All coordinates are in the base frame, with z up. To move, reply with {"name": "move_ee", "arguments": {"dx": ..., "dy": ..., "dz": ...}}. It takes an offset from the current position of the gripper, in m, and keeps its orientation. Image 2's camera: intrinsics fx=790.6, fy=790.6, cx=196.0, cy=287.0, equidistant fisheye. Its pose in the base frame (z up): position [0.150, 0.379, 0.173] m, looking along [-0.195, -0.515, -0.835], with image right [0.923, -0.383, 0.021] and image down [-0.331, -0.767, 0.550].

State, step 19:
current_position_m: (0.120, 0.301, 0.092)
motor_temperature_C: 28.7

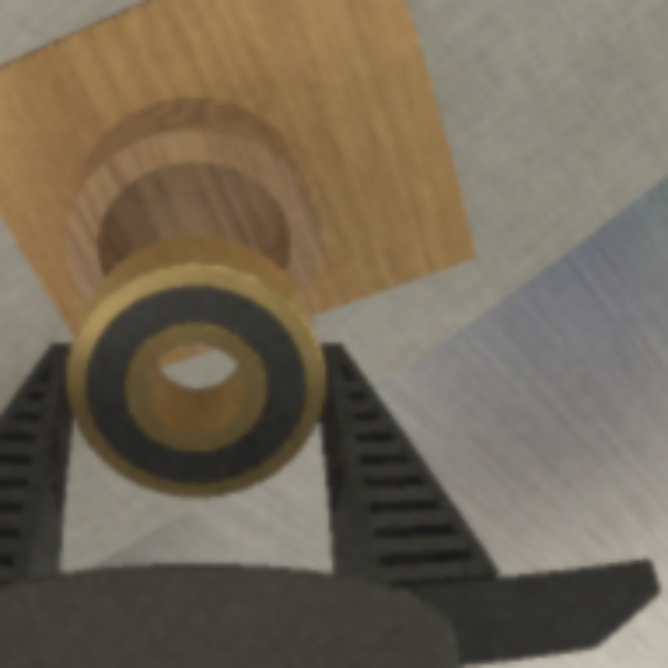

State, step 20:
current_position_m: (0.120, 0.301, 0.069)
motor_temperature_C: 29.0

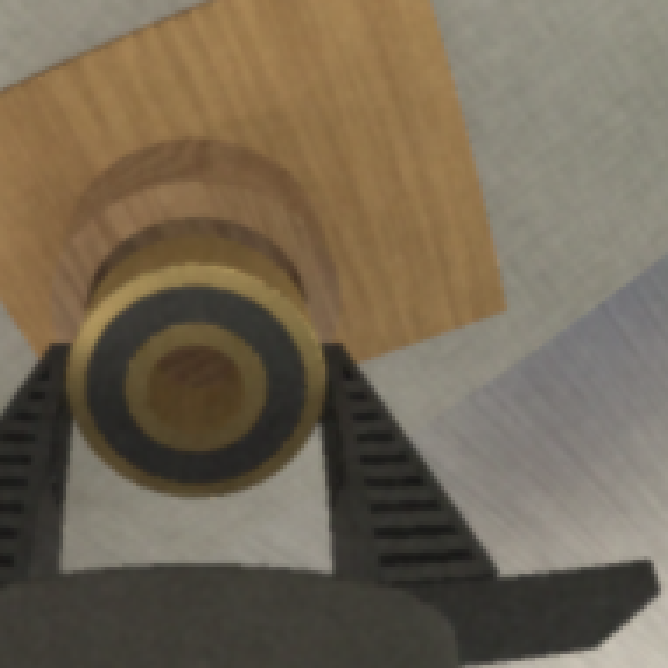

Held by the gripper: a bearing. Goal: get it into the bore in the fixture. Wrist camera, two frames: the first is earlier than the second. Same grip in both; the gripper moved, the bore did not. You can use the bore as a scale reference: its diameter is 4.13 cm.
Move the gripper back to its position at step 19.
{"name": "move_ee", "arguments": {"dx": 0.000, "dy": 0.000, "dz": 0.023}}

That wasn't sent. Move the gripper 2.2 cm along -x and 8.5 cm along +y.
{"name": "move_ee", "arguments": {"dx": -0.022, "dy": 0.085, "dz": 0.000}}

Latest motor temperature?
29.0 C
